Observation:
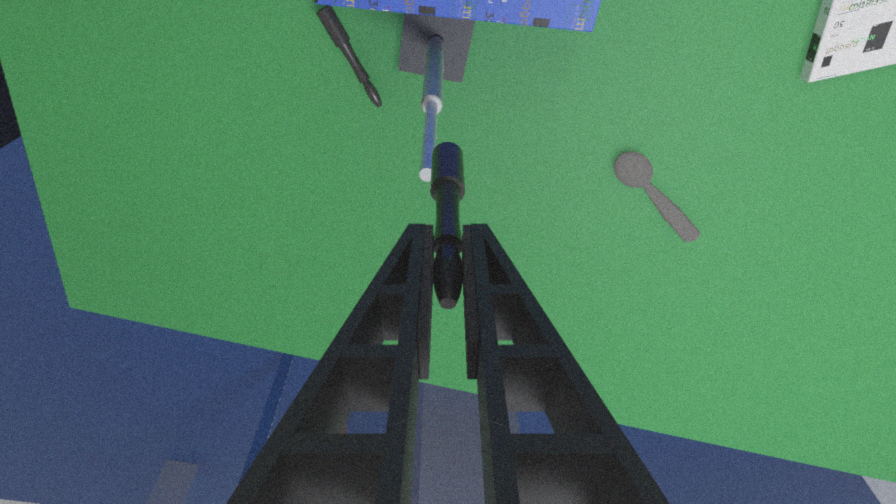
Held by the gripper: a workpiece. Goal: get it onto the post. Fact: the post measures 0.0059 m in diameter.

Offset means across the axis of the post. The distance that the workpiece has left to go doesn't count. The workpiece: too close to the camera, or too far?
Too close
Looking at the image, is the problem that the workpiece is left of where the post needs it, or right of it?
It's right of it.
